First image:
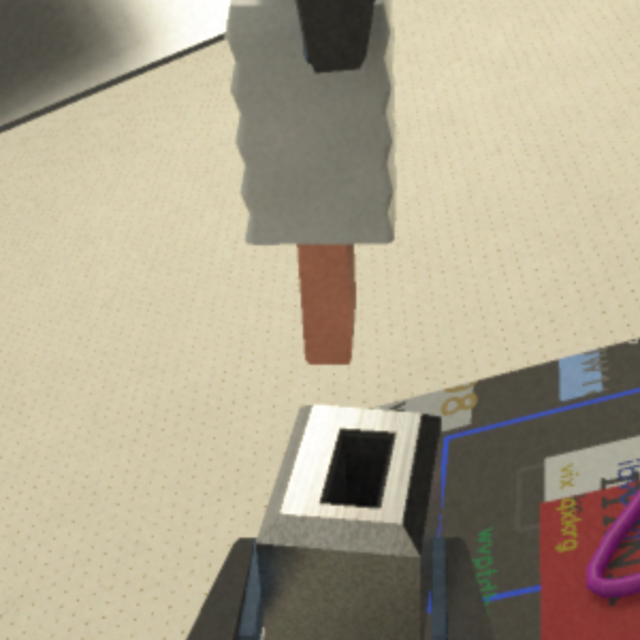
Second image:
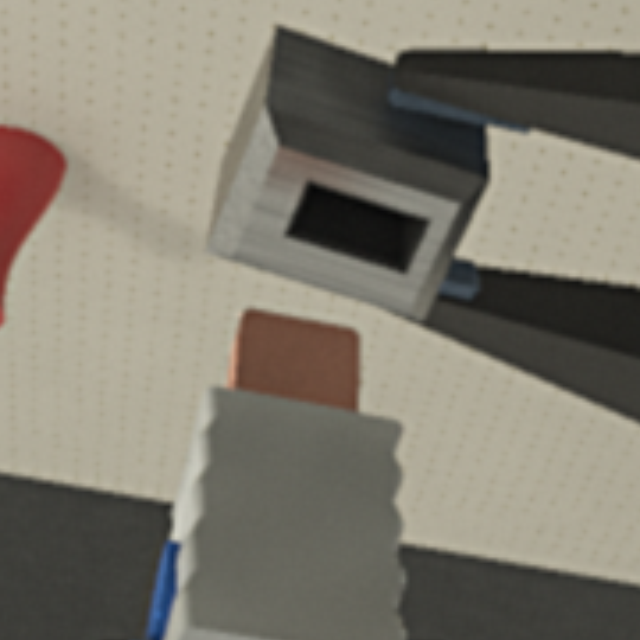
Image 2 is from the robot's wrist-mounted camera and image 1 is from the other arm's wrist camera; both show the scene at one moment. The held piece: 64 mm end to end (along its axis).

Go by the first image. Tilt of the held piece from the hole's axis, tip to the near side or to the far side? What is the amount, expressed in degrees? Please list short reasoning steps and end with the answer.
If it were straight, the held piece would be seen about 54° from end-on
It's seen about 53° from end-on
Its tail end leans 54 - 53 = 1° to the near side, so its tip points to the far side
Answer: Far side, 1°
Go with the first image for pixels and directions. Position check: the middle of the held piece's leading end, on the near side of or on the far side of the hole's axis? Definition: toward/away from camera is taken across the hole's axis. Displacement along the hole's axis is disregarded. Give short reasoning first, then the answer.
The first image: tip at [332, 338], hole at [359, 466]
The second image: tip at [295, 336], hole at [357, 228]
Let g be the gap along the axis, d the offset away from the first image's camera, and s the offset to the right in the first image
s ≈ -2.5 mm
In the first image it looks 14.6 mm out along the axis: 0.74 g + 0.68 d + 0.01 s = 14.6
In the second image it looks -5.2 mm across the axis (right is positive): -0.99 d + 0.11 s = -5.2
Solving: g = 15.2 mm, d = 5.0 mm
Answer: Far side
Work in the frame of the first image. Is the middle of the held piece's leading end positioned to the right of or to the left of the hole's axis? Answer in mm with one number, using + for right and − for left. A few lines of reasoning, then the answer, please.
Tip at [332, 338], hole at [359, 466]
Gap along the axis ≈ 15.3 mm
Pushed straight in, it lands at [337, 439]
Its miss has a component of 20.8 px left
Scale that way ≈ 8.27 px/mm
Offset = 20.8 / 8.27 = 2.5 mm
Answer: -2.5
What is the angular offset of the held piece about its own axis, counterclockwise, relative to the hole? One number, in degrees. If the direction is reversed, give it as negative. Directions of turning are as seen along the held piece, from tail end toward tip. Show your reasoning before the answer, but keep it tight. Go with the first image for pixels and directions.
Across its tip, its midline runs from [312, 338] to [351, 338]
Matched to the hole, that would run from [313, 337] to [351, 340]
So it's rolled about 7° counterclockwise
Answer: 7
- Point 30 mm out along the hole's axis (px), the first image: [351, 252]
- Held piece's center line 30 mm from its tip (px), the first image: [319, 104]
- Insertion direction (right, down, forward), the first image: [0.00, 0.88, 0.48]
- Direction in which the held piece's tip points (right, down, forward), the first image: [0.00, 0.87, 0.49]
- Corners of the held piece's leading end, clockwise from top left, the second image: [249, 307], [352, 327], [341, 365], [239, 345]
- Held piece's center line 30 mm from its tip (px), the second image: [279, 574]
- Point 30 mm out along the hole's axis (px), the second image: [347, 426]
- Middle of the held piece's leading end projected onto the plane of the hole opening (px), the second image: [304, 241]
